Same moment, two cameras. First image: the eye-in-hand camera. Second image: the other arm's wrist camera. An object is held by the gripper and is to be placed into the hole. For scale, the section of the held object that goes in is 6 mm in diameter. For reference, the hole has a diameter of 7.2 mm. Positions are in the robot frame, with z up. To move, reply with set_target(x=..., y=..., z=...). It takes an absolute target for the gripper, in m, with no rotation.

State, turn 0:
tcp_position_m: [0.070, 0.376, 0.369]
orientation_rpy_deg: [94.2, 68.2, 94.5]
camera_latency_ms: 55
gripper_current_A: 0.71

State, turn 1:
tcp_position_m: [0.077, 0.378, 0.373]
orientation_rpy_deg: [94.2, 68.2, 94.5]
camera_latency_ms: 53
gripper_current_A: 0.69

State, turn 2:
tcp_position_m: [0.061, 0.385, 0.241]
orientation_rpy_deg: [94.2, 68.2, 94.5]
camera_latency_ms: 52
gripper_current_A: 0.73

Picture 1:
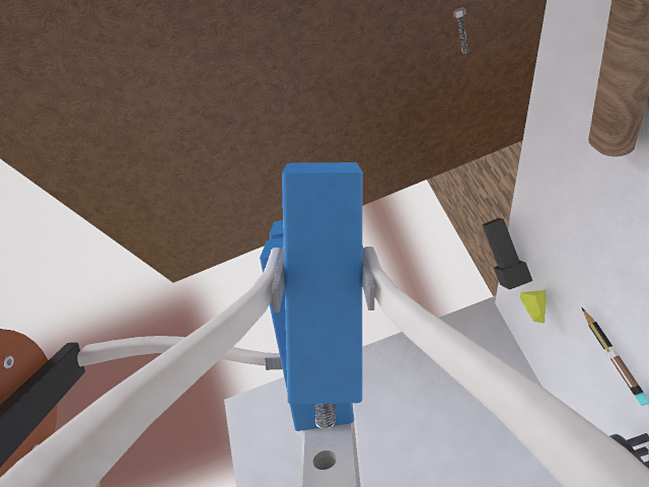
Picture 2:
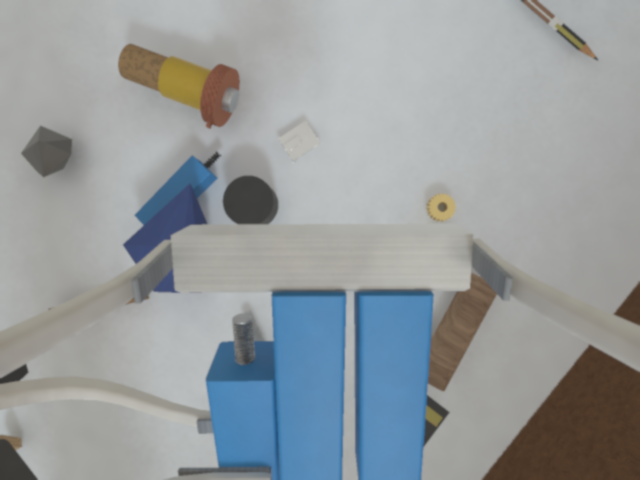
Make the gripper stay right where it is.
set_target(x=0.061, y=0.385, z=0.241)
